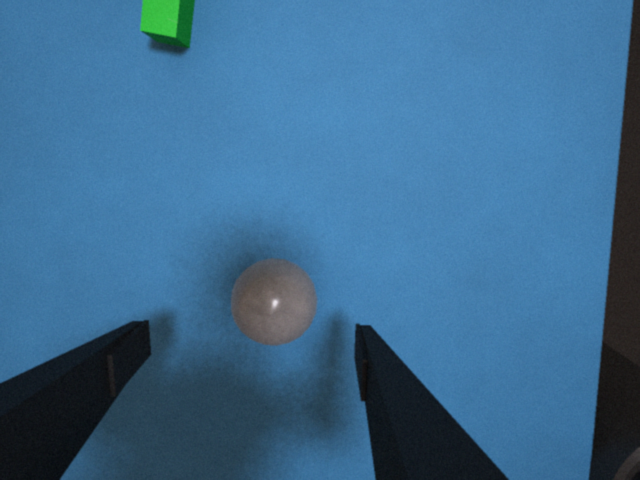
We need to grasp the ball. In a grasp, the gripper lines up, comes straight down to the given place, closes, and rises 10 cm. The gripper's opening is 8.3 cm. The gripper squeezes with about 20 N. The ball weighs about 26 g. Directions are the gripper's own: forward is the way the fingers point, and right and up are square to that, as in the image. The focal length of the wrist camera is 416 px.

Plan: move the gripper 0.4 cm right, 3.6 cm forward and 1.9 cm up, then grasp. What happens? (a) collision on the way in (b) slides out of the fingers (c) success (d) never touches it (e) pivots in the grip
b
